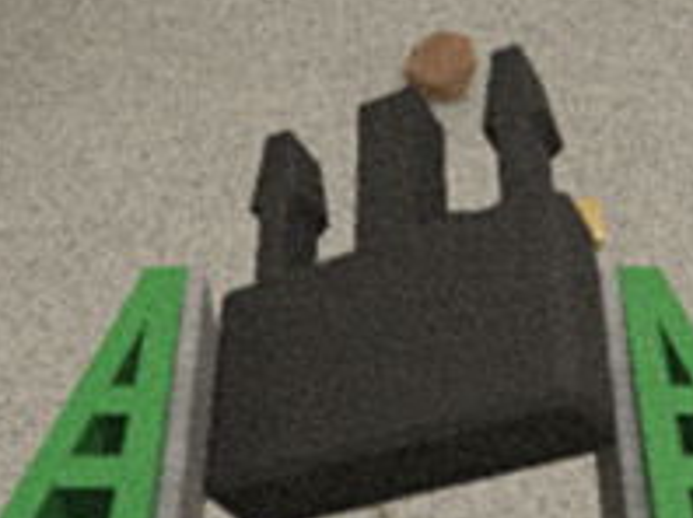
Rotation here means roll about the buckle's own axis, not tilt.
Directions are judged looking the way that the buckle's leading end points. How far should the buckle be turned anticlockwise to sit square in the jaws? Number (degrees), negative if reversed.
-27
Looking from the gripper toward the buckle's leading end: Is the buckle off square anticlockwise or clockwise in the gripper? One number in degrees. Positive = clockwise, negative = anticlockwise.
-27
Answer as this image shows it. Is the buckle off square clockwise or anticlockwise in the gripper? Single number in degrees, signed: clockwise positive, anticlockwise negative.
-27
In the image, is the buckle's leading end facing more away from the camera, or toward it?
away
